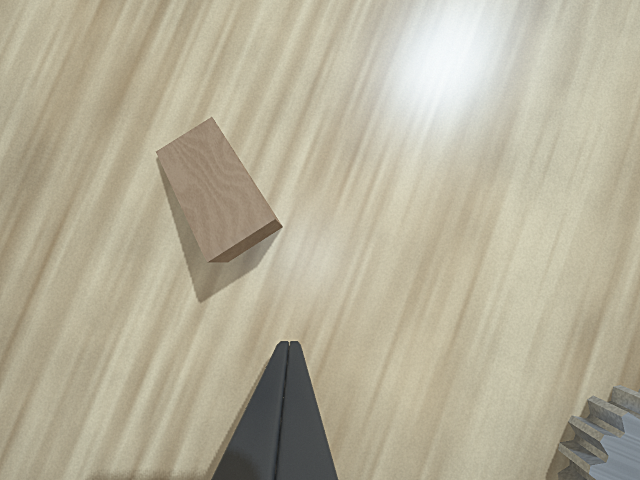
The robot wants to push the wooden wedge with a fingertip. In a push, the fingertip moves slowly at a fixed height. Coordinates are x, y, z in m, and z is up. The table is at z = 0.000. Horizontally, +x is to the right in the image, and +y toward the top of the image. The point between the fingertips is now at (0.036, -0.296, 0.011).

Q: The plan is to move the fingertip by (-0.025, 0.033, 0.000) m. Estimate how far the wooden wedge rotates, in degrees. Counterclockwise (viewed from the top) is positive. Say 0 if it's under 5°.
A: -15

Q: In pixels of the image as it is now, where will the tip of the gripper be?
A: (210, 239)

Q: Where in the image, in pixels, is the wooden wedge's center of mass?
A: (223, 200)

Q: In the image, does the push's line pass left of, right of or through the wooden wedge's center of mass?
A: Left of it
